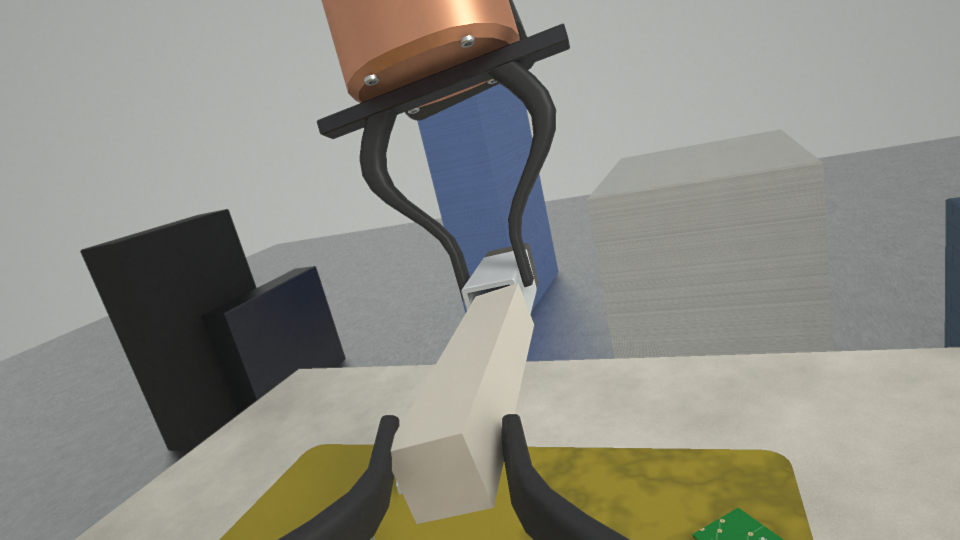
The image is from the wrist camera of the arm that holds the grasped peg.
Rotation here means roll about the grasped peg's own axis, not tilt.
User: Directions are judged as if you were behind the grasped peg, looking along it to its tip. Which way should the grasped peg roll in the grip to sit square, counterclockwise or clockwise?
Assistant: clockwise

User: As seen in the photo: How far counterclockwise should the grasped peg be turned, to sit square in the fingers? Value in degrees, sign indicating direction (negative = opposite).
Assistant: -22

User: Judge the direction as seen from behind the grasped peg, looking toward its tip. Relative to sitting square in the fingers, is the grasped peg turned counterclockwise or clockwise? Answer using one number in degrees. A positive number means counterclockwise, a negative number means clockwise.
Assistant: 22
